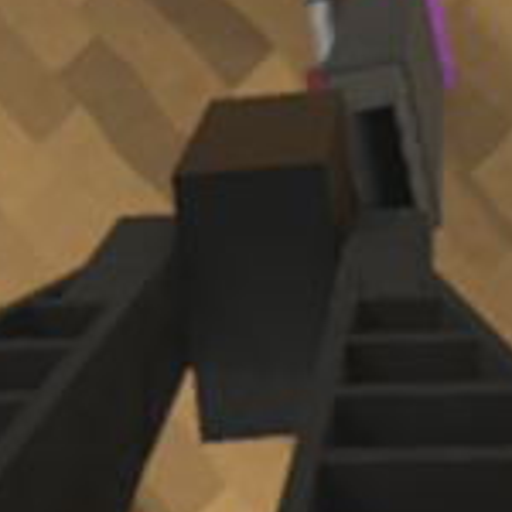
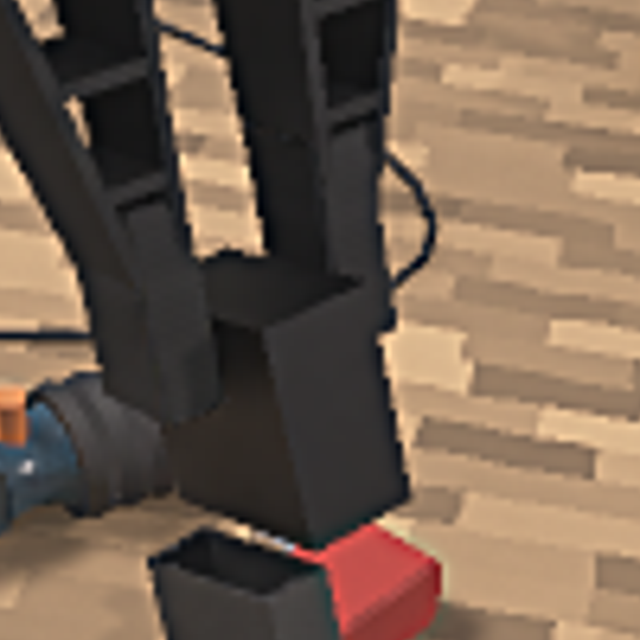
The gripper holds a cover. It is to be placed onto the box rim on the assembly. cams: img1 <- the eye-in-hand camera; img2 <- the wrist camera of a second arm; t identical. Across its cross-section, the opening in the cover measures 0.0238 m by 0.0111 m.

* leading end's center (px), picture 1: x=288, y=208
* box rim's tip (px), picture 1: x=376, y=188
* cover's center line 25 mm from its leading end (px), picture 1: x=266, y=289
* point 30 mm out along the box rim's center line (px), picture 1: x=363, y=274
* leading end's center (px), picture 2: x=293, y=501
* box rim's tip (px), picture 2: x=234, y=562
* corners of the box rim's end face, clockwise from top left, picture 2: x=145, y=559, x=203, y=525, x=326, y=565, x=269, y=603
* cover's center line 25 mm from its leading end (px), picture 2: x=250, y=316
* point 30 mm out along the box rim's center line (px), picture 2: x=184, y=339
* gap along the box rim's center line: 3.7 mm
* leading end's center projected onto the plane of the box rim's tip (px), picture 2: x=298, y=527
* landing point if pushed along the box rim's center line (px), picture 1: x=291, y=198

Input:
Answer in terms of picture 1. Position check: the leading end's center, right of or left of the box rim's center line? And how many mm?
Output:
left, 9.8 mm

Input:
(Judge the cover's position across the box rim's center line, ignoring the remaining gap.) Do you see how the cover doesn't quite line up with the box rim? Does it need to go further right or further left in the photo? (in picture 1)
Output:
It needs to go further right.

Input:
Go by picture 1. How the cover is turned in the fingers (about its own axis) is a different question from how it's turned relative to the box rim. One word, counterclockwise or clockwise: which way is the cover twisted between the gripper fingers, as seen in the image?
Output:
counterclockwise

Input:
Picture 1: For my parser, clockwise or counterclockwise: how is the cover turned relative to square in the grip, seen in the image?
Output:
counterclockwise

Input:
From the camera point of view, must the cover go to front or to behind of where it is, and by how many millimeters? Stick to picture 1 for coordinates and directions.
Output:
To front, 3.7 mm

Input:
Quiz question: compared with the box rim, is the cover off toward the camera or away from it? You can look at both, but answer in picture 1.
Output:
Away from it

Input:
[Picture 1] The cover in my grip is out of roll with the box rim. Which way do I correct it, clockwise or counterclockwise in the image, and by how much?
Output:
Counterclockwise, by 6.4°.

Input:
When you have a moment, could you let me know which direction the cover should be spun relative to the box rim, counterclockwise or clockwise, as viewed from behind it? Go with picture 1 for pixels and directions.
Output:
Counterclockwise

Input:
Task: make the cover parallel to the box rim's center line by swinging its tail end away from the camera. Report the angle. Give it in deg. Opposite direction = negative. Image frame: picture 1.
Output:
-1.7
